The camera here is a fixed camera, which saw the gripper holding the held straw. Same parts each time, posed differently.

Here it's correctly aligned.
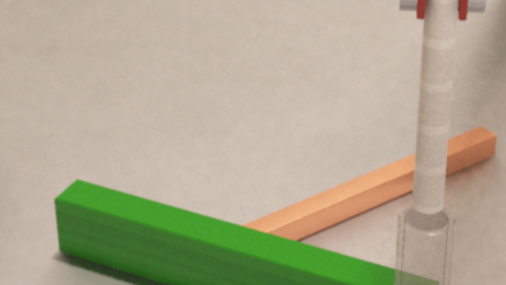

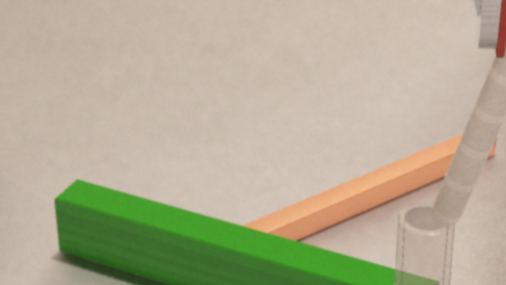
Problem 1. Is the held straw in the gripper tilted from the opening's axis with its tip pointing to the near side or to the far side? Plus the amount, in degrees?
Far side, 10.0°
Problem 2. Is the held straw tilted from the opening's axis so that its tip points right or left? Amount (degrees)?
Left, 13.7°
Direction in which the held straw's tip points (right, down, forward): [-0.17, 0.70, 0.69]
